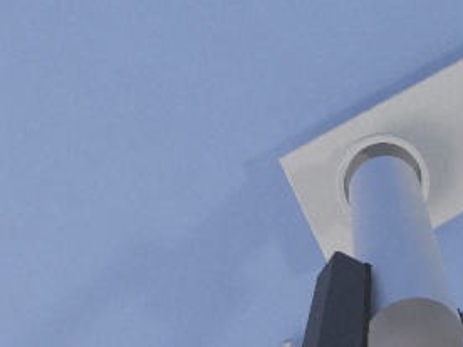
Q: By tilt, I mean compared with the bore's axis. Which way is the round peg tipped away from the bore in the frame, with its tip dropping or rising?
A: rising

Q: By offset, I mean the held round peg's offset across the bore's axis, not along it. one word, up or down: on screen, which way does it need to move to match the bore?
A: down

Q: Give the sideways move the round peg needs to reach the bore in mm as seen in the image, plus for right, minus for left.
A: -0.7 mm

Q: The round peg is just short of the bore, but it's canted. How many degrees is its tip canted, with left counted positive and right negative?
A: +6°
